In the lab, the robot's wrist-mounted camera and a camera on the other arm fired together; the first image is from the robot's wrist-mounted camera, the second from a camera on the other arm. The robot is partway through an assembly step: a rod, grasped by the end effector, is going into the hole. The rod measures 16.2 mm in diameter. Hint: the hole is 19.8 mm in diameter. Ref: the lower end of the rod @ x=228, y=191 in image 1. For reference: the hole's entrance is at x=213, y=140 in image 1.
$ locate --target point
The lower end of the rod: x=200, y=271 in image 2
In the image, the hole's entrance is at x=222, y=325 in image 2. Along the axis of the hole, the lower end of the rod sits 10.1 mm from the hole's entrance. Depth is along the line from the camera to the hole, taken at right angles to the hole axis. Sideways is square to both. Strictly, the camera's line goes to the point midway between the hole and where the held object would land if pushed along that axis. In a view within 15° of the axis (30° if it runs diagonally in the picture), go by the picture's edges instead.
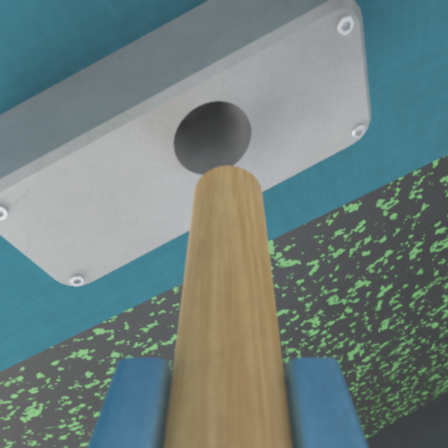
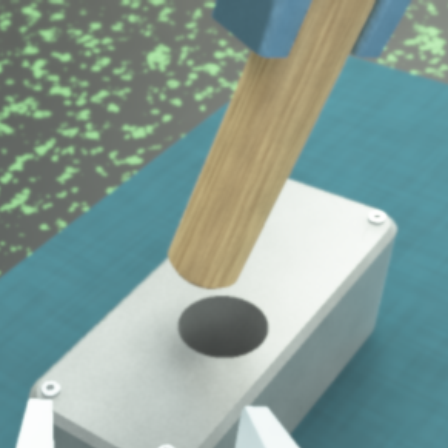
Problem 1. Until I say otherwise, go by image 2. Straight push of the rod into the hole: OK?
Not yet. Tilt the rod's rear end 19 degrees to the left and 7 degrees toward the viewer, pivoting on its tip. Move the rod 5.4 mm to the right and 6.4 mm toward the viewer. Then push it straight in.
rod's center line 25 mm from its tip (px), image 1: x=228, y=258
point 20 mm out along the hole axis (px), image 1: x=242, y=187
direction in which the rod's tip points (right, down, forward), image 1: [0.00, -0.63, 0.78]
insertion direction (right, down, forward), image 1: [-0.33, -0.67, 0.66]
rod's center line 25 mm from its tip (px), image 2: x=244, y=173
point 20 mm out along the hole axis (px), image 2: x=226, y=255
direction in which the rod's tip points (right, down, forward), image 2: [-0.24, 0.70, 0.67]
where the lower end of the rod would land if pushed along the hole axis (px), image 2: x=199, y=305
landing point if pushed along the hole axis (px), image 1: x=215, y=169
